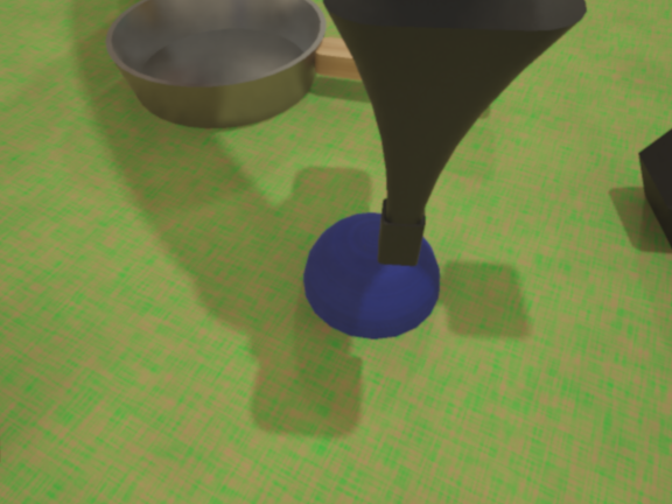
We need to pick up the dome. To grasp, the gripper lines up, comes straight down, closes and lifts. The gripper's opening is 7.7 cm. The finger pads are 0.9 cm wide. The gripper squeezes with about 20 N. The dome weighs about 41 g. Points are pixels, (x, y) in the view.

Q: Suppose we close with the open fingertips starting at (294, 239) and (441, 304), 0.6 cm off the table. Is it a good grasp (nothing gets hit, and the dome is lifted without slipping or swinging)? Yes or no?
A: Yes
